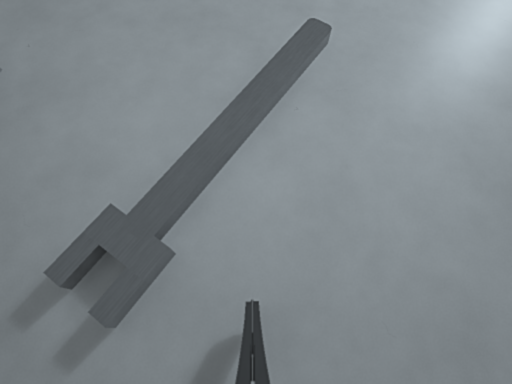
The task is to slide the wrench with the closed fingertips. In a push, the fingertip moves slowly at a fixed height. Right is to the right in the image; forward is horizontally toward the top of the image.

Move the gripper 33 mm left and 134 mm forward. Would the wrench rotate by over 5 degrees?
No.

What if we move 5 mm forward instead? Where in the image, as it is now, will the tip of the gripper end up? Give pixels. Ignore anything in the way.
[252, 300]

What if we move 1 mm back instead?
[252, 312]
